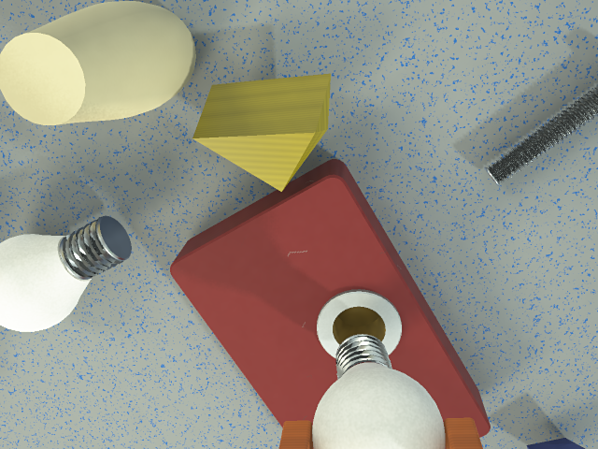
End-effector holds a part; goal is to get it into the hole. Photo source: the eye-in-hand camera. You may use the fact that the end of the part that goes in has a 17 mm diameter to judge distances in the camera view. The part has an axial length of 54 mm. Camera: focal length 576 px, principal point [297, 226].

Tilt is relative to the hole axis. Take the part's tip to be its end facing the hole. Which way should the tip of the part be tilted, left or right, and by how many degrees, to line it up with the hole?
Right, 6 degrees
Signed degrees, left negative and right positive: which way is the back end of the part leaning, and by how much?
+6°
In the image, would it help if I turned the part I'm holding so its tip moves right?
Yes
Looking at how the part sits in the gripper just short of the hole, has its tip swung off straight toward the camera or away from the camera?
Its tip has swung 2° away from the camera.
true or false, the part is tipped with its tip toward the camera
false
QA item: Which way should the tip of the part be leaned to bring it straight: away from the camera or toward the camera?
The tip should be leaned 2° toward the camera.
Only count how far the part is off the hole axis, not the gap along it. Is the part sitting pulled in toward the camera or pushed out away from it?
Pushed out away from the camera, 4.0 mm.
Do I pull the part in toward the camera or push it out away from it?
Pull it in toward the camera, 4.0 mm.
